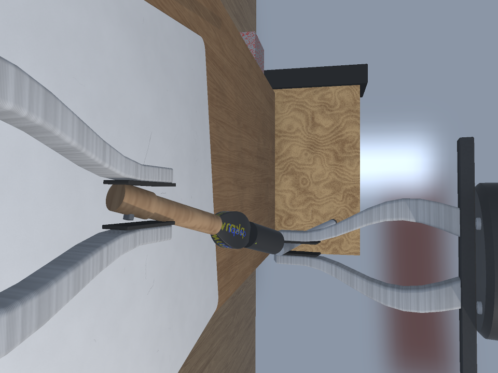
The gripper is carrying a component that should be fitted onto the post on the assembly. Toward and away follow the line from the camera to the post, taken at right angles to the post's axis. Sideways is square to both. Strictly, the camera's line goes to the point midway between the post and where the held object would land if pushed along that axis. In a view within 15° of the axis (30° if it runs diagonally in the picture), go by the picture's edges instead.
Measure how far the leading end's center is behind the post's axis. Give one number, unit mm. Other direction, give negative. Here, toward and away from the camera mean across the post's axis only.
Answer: -3.7

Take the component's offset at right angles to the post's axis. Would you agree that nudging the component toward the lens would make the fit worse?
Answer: Yes

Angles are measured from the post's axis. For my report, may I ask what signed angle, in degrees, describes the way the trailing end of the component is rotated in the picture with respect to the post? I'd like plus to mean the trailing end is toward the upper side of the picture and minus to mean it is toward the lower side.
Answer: +20°

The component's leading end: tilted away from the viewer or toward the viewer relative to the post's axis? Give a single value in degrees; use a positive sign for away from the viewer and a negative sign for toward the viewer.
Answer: -7

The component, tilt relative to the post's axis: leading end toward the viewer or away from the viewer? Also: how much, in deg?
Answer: Toward, 7°
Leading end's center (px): [274, 242]
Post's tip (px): [279, 250]
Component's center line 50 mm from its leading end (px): [204, 222]
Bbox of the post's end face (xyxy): [273, 245, 284, 255]
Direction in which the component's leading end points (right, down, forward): [0.57, 0.27, 0.77]
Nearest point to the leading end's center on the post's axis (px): [271, 254]
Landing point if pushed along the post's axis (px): [281, 239]
